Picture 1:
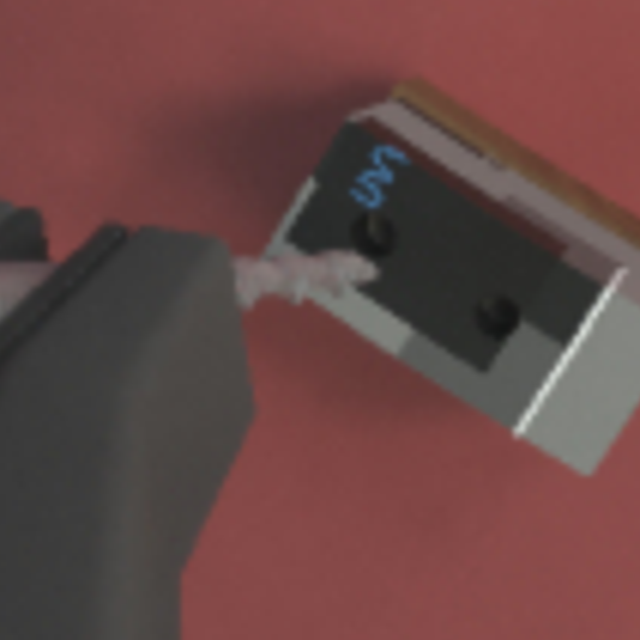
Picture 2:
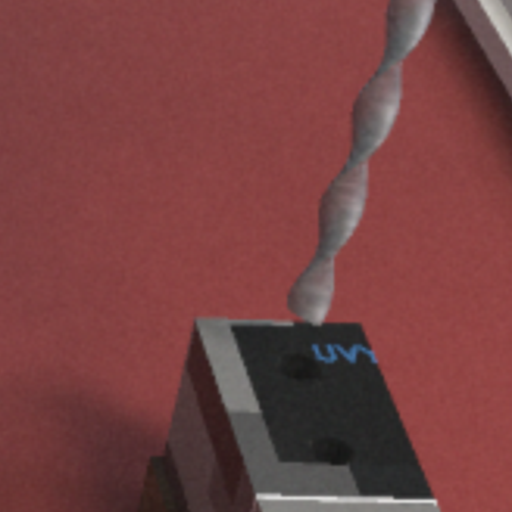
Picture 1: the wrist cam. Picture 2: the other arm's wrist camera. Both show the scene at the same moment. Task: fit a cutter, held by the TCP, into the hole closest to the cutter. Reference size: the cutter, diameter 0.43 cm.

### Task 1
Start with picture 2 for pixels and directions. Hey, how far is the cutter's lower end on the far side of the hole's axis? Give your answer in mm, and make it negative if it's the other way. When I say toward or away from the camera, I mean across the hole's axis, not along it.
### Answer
-1.9
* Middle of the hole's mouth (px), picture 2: (299, 367)
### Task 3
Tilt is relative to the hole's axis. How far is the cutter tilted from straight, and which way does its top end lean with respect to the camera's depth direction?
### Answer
8 degrees, top end away from the camera
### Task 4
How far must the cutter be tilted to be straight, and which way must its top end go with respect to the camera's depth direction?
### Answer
8 degrees, top end toward the camera
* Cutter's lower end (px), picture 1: (355, 272)
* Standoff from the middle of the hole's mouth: 7.6 mm
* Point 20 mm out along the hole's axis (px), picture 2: (340, 204)
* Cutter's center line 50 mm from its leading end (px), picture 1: (98, 296)
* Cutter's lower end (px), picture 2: (303, 314)
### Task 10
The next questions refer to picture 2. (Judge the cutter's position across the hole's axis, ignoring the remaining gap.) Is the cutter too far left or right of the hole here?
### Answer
left
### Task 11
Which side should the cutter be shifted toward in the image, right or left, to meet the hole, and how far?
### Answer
Right, 0.8 mm
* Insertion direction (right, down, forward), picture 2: [-0.09, 0.82, 0.56]
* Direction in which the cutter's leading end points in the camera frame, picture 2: [-0.21, 0.87, 0.45]
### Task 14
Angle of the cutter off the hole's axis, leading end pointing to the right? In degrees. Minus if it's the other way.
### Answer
-4
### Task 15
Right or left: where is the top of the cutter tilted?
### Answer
right
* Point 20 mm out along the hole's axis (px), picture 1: (305, 278)
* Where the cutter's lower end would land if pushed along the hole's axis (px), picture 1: (379, 256)
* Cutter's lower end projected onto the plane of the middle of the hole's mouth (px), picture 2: (288, 375)
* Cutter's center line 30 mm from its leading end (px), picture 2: (397, 45)
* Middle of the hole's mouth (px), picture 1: (373, 235)
